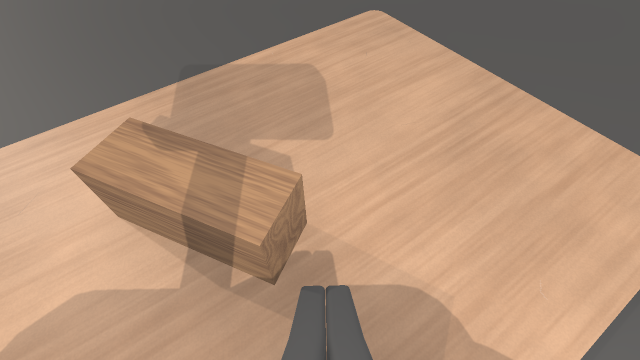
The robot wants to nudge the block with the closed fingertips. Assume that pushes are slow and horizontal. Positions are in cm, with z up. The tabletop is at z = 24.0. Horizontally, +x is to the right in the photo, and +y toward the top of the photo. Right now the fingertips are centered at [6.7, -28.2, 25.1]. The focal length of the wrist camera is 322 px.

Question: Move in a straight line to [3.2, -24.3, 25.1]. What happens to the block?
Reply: It slides, and turns counterclockwise by about 10° (seen from above).

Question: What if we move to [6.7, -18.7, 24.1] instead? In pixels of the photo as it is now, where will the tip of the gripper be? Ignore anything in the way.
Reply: [323, 130]

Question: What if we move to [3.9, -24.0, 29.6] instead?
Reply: [227, 122]

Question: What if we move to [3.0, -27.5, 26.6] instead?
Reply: [203, 275]
